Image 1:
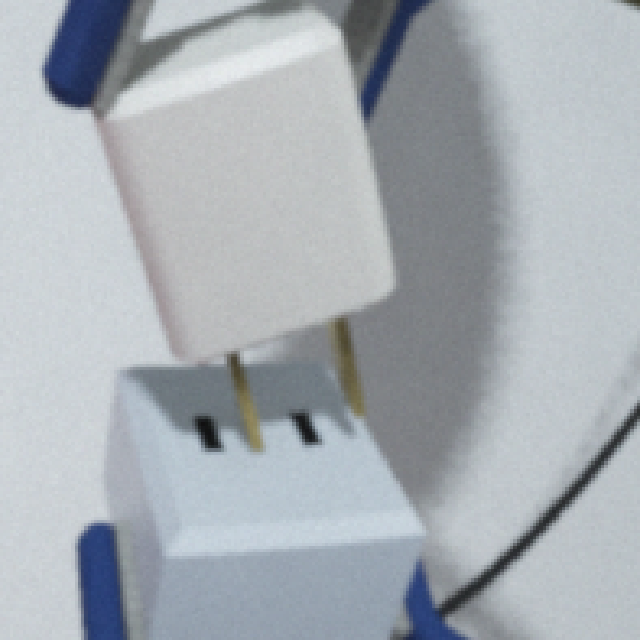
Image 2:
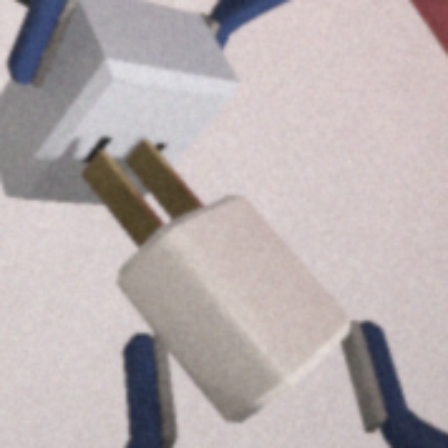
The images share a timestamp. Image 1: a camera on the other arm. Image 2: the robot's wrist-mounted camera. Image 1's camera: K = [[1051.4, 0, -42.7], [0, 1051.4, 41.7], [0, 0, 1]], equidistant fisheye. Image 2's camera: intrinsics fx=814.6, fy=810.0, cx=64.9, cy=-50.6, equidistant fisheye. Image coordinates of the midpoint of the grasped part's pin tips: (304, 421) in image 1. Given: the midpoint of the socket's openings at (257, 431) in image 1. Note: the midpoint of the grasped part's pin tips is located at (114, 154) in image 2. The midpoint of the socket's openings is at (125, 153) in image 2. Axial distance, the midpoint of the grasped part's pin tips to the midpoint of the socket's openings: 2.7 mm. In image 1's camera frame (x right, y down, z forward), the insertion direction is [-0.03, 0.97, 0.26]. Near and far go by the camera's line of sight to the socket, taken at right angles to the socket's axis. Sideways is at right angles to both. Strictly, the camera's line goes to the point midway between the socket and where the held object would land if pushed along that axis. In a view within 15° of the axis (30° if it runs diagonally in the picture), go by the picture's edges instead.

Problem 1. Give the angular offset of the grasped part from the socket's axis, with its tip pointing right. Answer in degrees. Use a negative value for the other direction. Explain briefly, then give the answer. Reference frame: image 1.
Tip at (304, 421)
50 mm back along its center line: (204, 45)
If it were straight, that would be at (374, 17)
The difference has a component of 163.0 px left
At about 9.59 px/mm, that's 163.0 / 9.59 = 17.0 mm
Its back end leans asin(17.0 / 50) = 20° that way, so its tip points right
So: 20
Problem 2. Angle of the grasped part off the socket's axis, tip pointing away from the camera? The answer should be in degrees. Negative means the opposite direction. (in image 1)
9
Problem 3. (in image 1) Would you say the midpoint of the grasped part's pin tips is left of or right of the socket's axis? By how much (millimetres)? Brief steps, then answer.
Tip at (304, 421), socket at (257, 431)
Gap along the axis ≈ 2.7 mm
Pushed straight in, it lands at (300, 438)
Its miss has a component of 43.9 px right
Scale that way ≈ 8.0 px/mm
Offset = 43.9 / 8.0 = 5.5 mm
So: Right, 5.5 mm
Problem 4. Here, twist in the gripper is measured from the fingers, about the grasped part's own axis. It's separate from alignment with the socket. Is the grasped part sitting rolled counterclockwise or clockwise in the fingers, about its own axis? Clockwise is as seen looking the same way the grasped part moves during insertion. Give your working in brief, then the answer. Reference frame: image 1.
Across its tip, its midline runs from (249, 439) to (359, 402)
Square in the fingers, that would run from (264, 456) to (342, 387)
So it's rolled about 33° clockwise
So: Clockwise
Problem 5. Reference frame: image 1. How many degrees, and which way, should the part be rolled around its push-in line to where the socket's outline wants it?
3° counterclockwise.
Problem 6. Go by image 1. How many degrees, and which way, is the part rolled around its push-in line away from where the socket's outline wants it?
3° clockwise.
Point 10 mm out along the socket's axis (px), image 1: (270, 363)
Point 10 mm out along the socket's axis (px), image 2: (144, 196)
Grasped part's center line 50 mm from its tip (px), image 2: (296, 375)
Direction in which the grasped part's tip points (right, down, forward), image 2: [-0.57, -0.65, 0.51]
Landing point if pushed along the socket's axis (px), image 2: (109, 143)
